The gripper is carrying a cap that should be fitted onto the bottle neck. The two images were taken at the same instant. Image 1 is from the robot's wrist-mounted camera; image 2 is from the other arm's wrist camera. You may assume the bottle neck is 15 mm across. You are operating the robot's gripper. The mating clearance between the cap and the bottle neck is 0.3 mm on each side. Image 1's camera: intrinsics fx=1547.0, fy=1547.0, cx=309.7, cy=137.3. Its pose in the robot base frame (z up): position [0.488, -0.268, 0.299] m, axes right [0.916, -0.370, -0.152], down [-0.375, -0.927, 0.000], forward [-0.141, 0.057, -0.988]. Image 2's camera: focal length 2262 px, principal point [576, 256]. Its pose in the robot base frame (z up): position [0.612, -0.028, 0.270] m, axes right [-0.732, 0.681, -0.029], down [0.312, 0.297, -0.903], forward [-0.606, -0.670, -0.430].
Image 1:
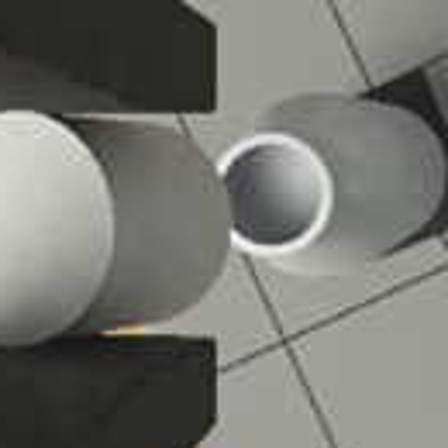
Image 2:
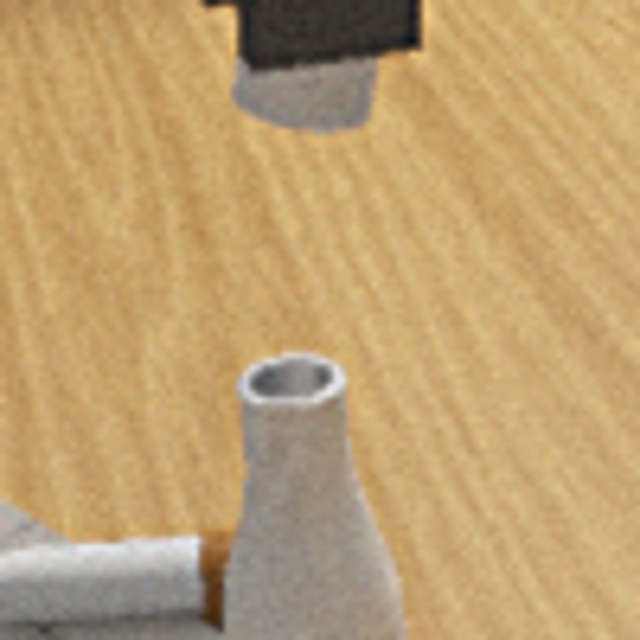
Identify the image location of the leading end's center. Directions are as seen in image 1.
[141, 223]
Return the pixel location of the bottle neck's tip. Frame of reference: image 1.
[270, 194]
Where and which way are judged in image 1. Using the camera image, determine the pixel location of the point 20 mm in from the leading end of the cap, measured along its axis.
[26, 227]
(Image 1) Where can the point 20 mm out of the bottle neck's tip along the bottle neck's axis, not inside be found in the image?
[236, 201]
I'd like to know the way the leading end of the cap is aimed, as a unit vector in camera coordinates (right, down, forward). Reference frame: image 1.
[0.36, 0.04, 0.93]
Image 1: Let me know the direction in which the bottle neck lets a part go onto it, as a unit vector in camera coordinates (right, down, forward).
[0.15, 0.00, 0.99]
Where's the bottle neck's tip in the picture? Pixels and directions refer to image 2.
[291, 379]
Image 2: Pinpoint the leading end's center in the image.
[300, 107]
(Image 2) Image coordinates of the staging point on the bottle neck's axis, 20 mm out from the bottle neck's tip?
[278, 250]
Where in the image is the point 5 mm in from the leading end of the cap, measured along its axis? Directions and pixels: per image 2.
[306, 72]
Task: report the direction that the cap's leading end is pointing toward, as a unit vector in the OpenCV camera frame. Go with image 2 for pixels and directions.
[-0.19, 0.91, 0.38]
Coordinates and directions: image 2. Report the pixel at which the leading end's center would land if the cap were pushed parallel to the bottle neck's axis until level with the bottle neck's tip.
[323, 368]
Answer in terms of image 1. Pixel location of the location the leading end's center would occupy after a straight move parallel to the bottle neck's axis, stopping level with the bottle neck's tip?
[228, 204]
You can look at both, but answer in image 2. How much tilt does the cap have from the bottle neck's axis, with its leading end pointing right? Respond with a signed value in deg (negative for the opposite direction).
-13
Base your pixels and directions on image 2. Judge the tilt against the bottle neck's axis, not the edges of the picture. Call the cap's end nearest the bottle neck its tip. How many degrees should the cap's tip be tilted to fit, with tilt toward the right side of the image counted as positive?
13°
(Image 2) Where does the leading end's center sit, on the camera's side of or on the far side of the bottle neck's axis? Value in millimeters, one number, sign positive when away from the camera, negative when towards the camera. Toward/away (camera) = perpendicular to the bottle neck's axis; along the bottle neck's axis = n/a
2
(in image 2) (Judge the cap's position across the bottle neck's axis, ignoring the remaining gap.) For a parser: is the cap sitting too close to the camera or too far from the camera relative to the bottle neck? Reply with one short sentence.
It is too far from the camera.
